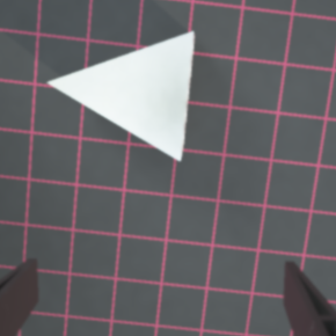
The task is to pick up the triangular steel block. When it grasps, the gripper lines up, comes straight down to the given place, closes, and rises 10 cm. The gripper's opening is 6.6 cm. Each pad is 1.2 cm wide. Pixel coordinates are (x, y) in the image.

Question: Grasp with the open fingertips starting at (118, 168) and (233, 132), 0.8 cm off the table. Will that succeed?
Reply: No.
